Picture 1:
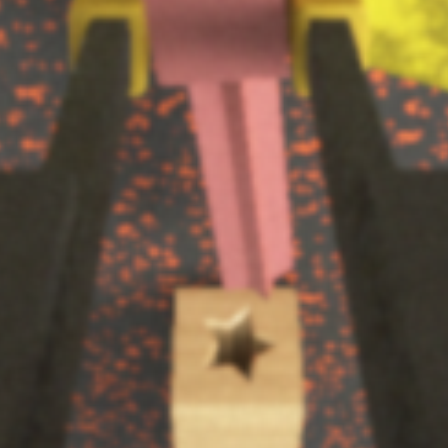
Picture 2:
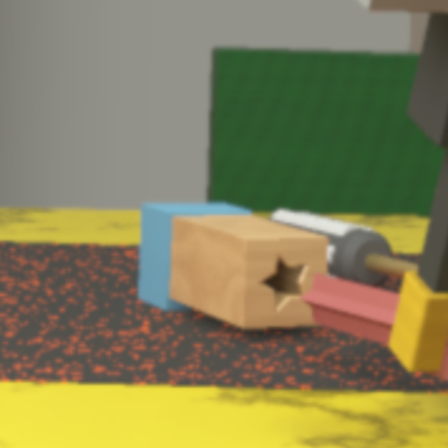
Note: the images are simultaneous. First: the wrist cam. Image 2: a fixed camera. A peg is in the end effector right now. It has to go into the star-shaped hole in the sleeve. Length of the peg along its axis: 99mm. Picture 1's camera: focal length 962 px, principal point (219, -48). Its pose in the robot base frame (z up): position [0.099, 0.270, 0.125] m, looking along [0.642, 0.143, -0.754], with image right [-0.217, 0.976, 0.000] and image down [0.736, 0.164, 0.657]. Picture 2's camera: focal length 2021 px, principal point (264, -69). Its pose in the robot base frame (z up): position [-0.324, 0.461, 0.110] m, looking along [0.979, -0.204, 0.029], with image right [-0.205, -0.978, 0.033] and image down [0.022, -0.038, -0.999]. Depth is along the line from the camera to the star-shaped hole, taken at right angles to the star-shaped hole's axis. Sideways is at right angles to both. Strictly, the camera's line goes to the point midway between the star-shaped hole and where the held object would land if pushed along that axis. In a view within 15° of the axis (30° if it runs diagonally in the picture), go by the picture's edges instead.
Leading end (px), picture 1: (255, 268)
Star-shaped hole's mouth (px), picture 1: (237, 344)
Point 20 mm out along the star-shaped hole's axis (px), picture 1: (238, 298)
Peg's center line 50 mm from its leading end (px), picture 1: (234, 113)
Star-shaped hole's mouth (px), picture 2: (286, 282)
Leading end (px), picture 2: (320, 297)
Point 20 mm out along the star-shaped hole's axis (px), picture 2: (313, 291)
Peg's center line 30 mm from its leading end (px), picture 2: (375, 312)
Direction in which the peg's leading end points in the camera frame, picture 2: [-0.50, 0.01, 0.87]
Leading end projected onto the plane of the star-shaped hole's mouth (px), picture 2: (276, 282)
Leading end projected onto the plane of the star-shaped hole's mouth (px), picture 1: (251, 344)
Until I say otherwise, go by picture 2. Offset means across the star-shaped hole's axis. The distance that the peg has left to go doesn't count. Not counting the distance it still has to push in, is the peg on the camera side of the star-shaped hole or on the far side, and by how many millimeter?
On the camera side, 3.2 mm.
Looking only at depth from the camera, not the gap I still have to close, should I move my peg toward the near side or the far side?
Toward the far side.
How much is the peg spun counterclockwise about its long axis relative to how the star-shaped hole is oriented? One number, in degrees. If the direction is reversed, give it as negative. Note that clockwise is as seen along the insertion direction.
0.0
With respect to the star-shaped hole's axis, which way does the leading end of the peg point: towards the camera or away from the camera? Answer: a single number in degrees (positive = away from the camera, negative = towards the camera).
-5.1
